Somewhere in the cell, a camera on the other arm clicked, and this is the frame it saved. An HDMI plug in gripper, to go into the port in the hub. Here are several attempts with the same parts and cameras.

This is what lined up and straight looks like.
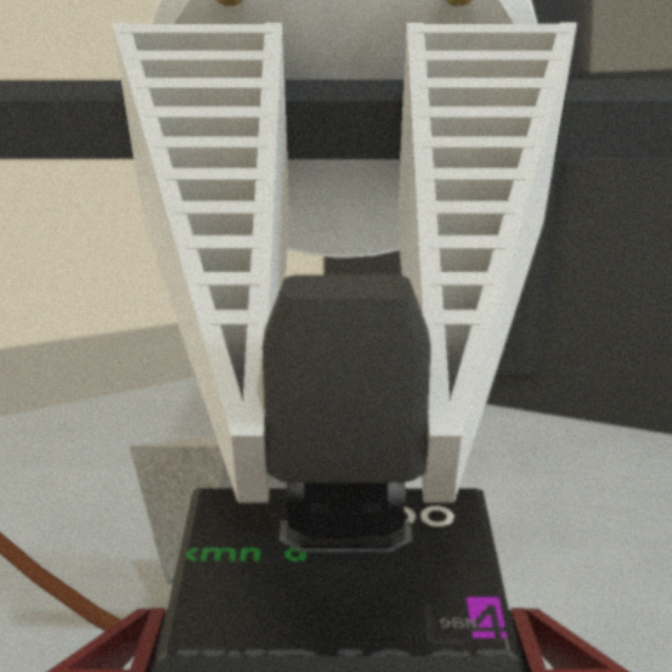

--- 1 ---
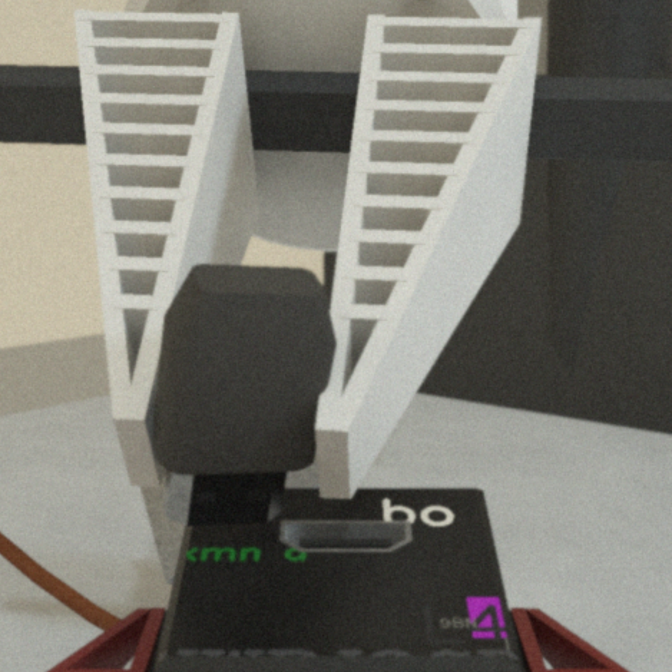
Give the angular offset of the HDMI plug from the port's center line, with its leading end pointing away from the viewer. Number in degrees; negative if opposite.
2
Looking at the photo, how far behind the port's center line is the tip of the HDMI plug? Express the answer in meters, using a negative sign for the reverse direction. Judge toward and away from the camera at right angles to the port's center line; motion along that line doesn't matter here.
0.0014
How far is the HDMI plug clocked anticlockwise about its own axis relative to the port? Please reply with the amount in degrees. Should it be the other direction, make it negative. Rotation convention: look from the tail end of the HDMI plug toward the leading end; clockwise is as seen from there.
18

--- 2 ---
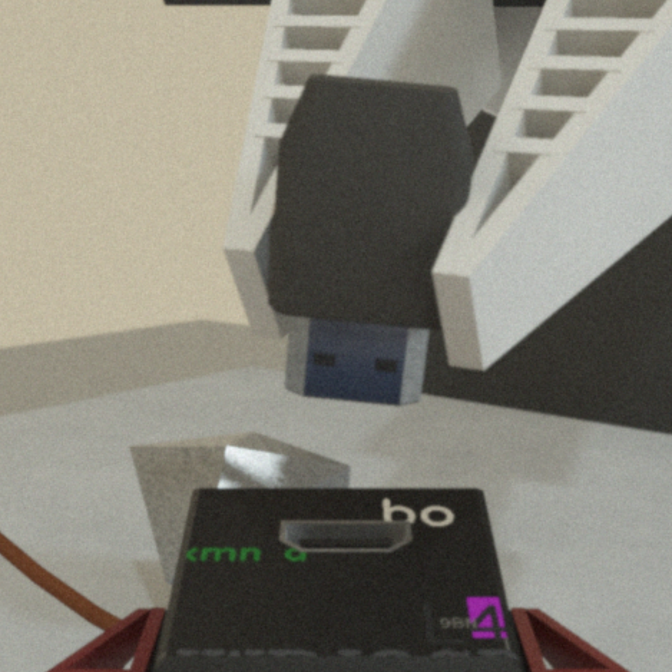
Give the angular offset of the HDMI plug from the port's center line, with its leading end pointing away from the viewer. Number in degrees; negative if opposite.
-7
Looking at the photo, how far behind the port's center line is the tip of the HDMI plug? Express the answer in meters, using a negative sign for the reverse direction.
-0.0090
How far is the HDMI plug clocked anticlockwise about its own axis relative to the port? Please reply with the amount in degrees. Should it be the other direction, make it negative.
-3

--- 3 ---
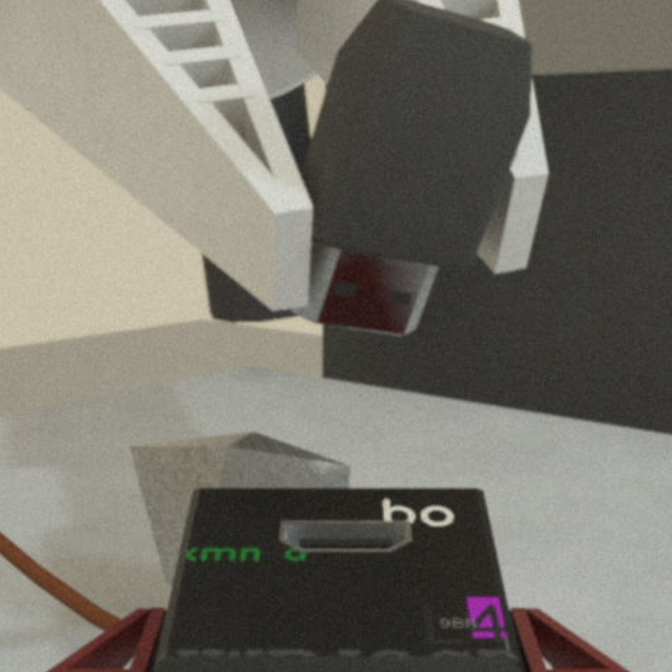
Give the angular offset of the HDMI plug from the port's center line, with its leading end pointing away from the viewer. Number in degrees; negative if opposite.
-1
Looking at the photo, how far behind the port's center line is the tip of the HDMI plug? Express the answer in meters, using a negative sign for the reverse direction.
-0.0056
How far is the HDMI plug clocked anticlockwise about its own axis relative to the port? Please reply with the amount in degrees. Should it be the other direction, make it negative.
18

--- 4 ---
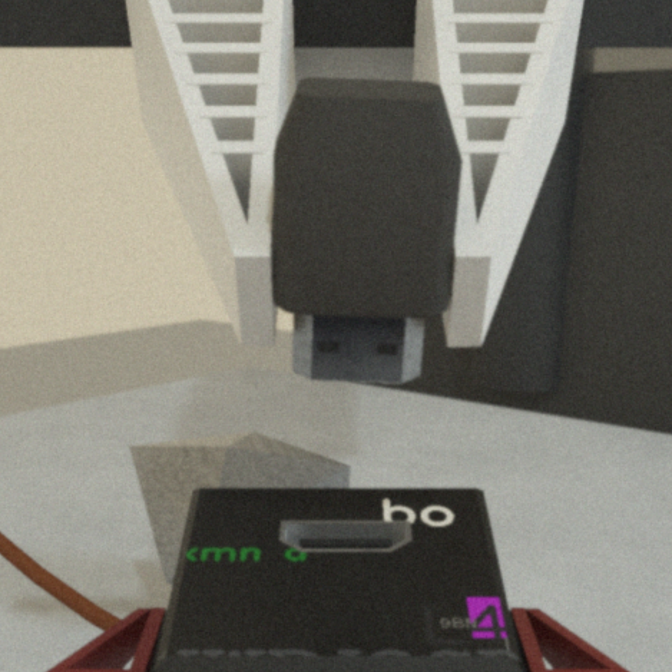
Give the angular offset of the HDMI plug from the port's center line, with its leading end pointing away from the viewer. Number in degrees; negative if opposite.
2
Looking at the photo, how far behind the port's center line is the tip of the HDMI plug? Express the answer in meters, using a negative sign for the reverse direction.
-0.0013
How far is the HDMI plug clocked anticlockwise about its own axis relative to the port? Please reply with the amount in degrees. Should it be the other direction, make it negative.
0

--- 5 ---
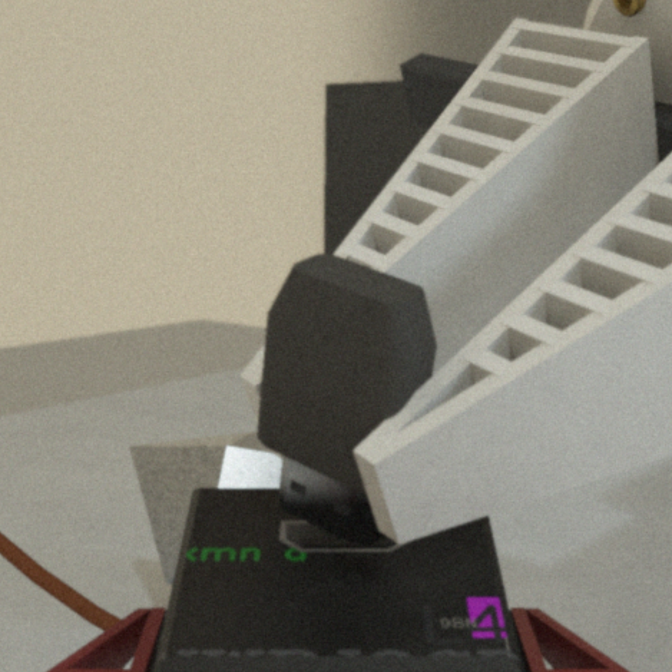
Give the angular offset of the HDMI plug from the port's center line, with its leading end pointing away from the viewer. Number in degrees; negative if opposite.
0
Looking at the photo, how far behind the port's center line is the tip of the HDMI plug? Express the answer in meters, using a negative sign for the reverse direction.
-0.0010
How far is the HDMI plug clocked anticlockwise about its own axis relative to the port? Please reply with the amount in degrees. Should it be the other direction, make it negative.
-35

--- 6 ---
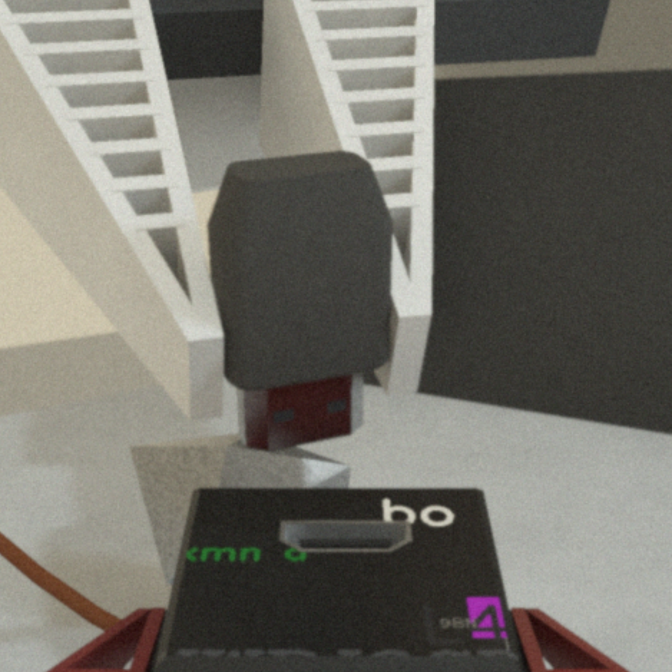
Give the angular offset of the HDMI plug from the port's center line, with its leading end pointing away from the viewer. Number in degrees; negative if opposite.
0
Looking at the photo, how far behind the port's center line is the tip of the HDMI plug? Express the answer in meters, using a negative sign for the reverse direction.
-0.0016
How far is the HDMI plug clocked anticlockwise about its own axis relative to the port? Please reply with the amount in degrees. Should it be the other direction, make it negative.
21

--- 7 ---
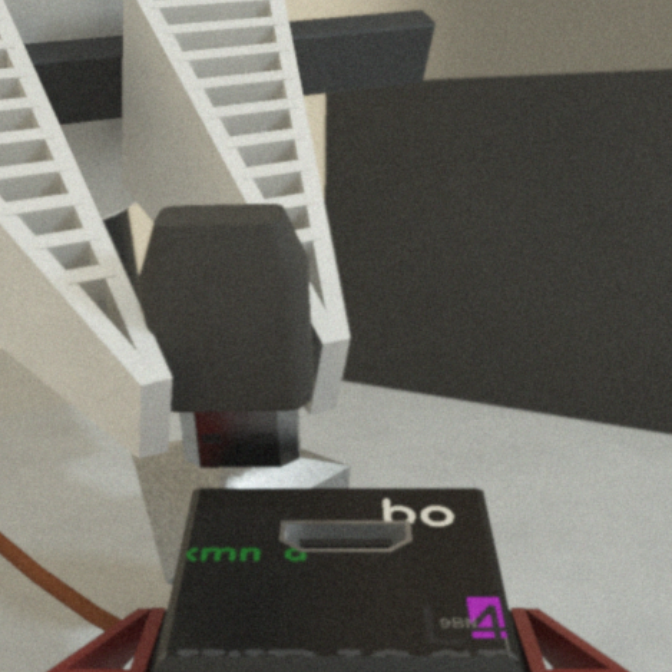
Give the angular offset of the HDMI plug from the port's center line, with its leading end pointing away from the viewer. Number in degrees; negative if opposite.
0
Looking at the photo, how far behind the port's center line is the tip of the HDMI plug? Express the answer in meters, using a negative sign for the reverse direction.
0.0060
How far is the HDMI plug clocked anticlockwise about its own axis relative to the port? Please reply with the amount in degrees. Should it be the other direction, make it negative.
-2
